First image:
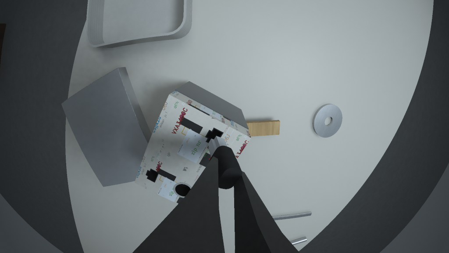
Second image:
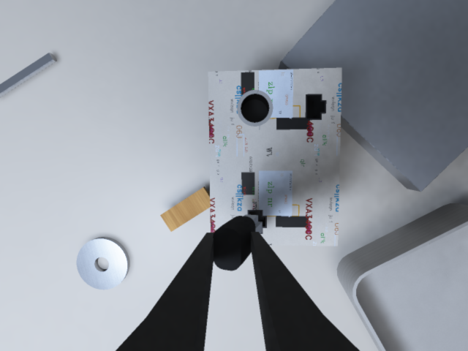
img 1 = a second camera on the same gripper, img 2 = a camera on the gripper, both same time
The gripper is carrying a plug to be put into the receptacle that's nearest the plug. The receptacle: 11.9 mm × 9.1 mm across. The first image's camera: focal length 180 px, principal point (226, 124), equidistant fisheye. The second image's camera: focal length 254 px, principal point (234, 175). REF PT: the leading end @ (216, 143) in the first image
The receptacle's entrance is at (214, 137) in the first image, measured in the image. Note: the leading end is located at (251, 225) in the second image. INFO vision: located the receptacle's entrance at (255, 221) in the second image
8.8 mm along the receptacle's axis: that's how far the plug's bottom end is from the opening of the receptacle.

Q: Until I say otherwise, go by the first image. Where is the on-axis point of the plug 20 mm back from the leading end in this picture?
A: (222, 160)

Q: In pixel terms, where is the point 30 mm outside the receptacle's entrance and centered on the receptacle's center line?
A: (212, 157)

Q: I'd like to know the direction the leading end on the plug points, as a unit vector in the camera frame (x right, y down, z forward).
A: [-0.25, -0.46, 0.85]

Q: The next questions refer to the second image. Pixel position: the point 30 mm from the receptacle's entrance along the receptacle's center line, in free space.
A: (256, 239)

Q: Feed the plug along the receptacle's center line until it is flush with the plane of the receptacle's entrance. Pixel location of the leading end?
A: (251, 221)

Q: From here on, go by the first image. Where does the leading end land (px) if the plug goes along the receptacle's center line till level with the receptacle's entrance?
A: (216, 138)

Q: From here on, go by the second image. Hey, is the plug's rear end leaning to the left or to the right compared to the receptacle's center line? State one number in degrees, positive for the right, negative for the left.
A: -16

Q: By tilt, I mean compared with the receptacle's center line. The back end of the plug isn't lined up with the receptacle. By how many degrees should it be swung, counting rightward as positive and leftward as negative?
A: +16°

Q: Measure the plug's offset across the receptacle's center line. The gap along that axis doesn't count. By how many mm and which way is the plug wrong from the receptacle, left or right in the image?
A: 1.8 mm left

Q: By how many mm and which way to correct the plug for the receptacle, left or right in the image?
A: 1.8 mm right

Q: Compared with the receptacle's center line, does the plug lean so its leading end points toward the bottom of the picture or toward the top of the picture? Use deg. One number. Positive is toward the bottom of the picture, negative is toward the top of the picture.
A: 1
